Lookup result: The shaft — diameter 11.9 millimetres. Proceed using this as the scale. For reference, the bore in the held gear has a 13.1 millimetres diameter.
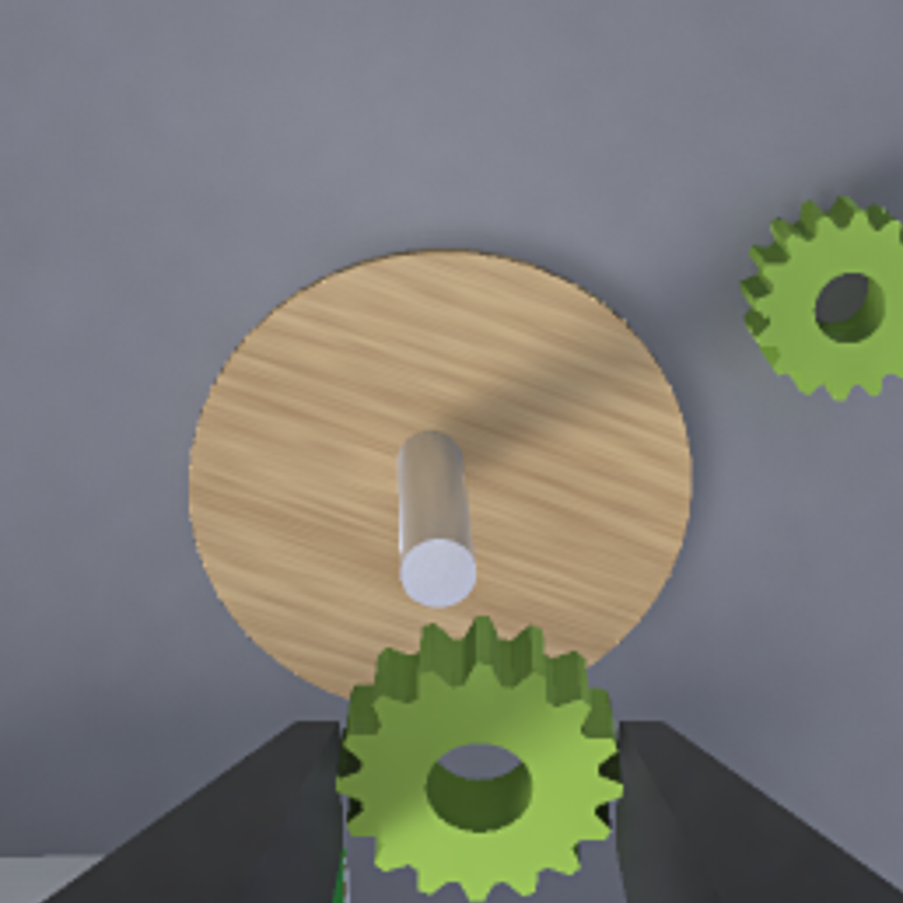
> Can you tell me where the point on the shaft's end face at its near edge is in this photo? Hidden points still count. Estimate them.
(435,539)

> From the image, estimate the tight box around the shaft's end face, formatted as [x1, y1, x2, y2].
[400, 539, 476, 607]

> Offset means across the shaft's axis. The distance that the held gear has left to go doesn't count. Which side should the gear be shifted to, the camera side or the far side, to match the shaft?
The far side, 2.3 mm.

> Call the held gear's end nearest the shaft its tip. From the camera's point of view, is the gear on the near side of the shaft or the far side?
The near side.

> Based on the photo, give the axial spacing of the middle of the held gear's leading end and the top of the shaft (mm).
52.0 mm

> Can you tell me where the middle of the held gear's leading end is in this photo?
(479,736)

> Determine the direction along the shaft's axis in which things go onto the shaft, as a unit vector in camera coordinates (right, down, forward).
[-0.06, -0.47, 0.88]

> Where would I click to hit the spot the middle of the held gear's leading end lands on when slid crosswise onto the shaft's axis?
(452,754)

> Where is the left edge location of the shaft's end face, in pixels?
(400,577)

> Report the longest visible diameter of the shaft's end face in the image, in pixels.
76 px

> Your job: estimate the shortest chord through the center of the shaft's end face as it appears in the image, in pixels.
68 px

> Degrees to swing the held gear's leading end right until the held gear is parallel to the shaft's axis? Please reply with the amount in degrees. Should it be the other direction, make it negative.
-3

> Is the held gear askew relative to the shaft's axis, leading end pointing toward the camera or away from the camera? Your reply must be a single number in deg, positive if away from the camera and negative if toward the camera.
0

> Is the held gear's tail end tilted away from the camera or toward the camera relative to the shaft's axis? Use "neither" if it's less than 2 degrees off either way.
neither

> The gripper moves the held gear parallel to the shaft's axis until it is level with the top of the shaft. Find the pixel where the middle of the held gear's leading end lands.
(460,558)

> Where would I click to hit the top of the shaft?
(438,573)

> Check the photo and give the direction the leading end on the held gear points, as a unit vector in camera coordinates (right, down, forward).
[0.00, -0.47, 0.88]
